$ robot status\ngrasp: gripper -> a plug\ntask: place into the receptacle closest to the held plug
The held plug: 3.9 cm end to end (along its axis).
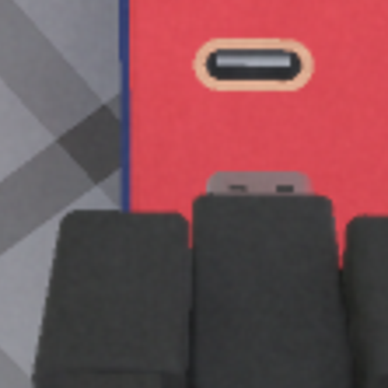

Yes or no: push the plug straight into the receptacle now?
Yes. It's lined up and straight, so slide it straight in.

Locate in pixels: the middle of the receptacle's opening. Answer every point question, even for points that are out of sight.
x=253, y=65

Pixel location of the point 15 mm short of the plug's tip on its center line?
x=264, y=276

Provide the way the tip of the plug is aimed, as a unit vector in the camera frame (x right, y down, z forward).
[0.00, -0.47, 0.88]

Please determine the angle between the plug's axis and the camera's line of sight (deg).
25°

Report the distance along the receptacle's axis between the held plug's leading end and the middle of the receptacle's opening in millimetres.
25.5 mm

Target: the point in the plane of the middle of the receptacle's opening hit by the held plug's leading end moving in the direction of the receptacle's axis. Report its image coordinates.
x=253, y=65
